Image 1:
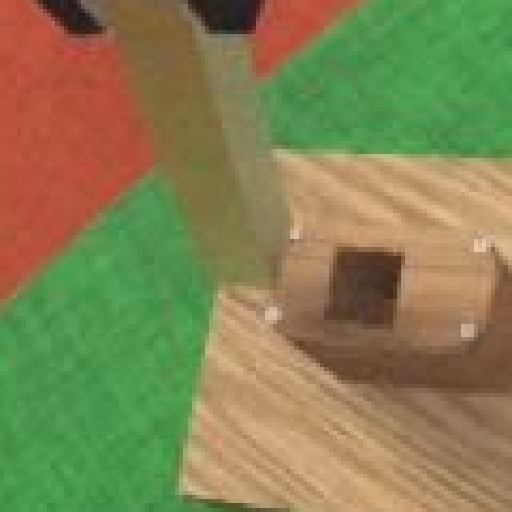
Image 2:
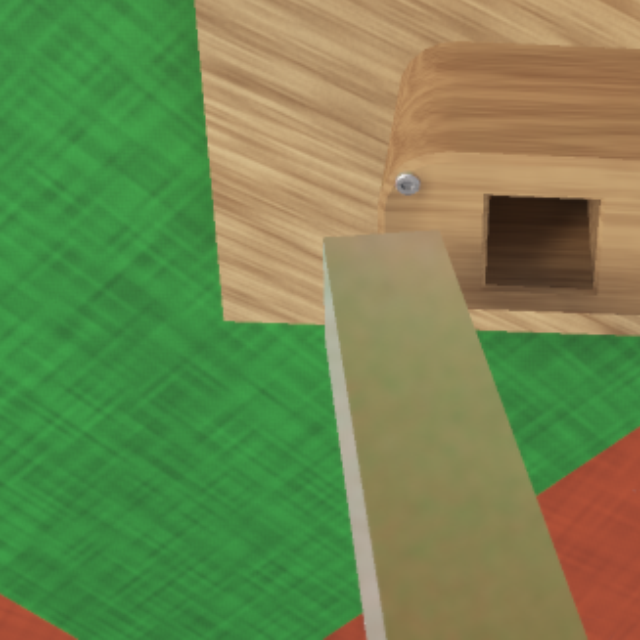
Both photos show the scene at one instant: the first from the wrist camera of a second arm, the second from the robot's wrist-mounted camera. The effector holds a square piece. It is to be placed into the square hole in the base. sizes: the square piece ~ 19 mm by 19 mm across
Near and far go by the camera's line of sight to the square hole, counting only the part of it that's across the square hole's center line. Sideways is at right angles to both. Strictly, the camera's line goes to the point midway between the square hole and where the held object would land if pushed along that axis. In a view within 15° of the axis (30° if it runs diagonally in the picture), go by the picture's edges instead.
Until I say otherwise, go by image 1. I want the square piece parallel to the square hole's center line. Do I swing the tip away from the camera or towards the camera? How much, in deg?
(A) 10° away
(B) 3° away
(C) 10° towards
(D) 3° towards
D

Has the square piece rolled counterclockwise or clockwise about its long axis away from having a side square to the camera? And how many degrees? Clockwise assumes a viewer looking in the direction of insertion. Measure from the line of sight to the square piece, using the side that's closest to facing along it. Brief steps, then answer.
Across its tip, its midline runs from (219, 250) to (282, 261)
Square to the camera, that would run from (219, 267) to (282, 244)
So it's rolled about 33° clockwise
Answer: clockwise, 33°

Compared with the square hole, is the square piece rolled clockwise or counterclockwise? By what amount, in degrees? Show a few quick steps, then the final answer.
Across its tip, its midline runs from (219, 250) to (282, 261)
Matched to the square hole, that would run from (219, 250) to (282, 261)
So it's rolled about 0°
Answer: 0°

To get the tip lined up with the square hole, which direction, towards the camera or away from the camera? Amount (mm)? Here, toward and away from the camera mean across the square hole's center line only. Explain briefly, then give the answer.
Image 1: tip at (250, 255), square hole at (362, 285)
Image 2: tip at (381, 284), square hole at (541, 245)
Let g be the gap along the axis, d the offset away from image 1's camera, and s the offset downward in image 1
s ≈ 14.0 mm
In image 1 it looks 26.2 mm out along the axis: 0.49 g + 0.87 d - 0.04 s = 26.2
In image 2 it looks 6.2 mm out along the axis: 0.59 g - 0.48 d + 0.64 s = 6.2
Solving: g = 14.0 mm, d = 22.9 mm
Answer: towards, 22.9 mm

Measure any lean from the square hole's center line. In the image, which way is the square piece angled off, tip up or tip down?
Tip down

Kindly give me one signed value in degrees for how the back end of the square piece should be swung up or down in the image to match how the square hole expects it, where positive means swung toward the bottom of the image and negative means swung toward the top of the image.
+16°
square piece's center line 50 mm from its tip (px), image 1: (211, 137)
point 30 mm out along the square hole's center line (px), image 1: (319, 242)
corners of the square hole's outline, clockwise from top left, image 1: (336, 248), (404, 252), (391, 324), (322, 318)
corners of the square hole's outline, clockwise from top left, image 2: (488, 198), (601, 202), (593, 291), (485, 287)
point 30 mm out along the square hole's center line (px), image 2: (542, 359)
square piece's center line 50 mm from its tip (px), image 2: (422, 452)
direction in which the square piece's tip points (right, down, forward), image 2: [-0.23, -0.32, 0.92]
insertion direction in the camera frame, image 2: [-0.01, -0.51, 0.86]
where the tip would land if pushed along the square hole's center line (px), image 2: (389, 235)
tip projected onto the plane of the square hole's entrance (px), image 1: (272, 275)

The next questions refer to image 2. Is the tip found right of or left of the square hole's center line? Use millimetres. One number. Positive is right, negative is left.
-26.8
